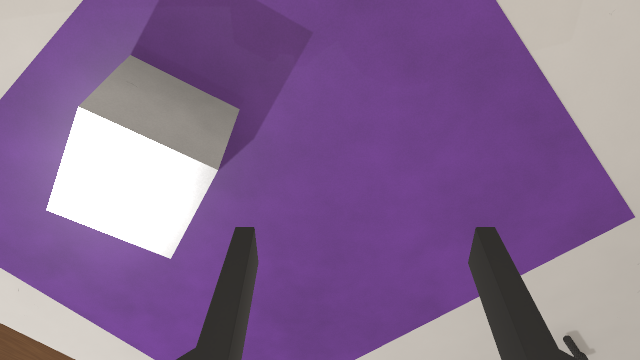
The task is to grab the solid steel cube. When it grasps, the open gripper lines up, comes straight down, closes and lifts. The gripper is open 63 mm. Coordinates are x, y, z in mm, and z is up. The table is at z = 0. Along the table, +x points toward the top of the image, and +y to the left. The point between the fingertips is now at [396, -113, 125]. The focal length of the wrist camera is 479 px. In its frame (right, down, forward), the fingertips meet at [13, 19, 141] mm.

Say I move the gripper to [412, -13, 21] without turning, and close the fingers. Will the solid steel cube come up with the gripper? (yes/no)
no

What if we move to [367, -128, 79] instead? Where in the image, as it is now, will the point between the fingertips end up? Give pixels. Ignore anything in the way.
[391, 223]

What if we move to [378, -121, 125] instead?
[388, 287]

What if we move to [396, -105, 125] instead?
[337, 245]

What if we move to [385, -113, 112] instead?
[359, 241]

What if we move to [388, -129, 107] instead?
[408, 226]

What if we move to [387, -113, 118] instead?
[361, 250]

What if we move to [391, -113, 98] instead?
[358, 203]
